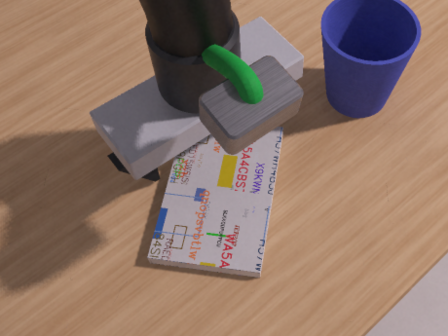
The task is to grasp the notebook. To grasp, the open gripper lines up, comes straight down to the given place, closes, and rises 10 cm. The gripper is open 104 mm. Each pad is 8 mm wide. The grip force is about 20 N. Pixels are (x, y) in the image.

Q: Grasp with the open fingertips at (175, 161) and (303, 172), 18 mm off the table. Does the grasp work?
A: No.
